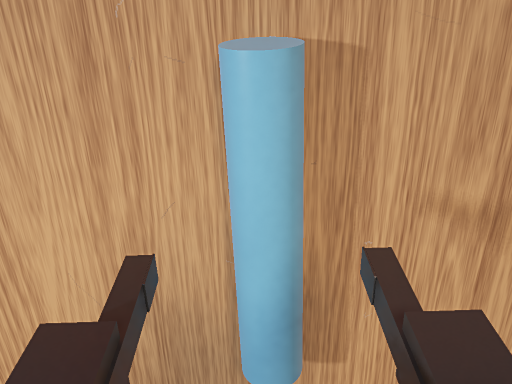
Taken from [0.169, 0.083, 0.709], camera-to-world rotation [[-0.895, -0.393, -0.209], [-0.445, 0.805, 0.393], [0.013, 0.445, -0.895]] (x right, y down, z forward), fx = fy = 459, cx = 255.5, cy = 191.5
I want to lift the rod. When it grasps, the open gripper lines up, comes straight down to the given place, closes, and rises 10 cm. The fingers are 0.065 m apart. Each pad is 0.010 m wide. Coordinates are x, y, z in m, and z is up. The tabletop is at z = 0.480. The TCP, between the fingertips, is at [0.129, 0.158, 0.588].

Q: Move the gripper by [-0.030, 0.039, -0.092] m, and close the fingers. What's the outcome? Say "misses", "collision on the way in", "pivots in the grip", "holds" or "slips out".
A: holds

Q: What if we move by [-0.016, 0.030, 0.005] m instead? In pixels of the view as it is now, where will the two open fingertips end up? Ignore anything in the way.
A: [165, 357] and [356, 351]

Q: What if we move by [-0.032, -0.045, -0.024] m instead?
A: [305, 161] and [496, 155]

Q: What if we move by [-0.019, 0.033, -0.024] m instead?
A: [183, 308] and [344, 303]

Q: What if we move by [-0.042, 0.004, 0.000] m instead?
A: [267, 319] and [458, 313]

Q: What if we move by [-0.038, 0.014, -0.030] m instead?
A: [246, 281] and [406, 276]

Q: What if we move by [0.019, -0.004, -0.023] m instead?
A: [122, 201] and [308, 195]

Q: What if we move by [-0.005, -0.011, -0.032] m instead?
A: [194, 200] and [369, 194]
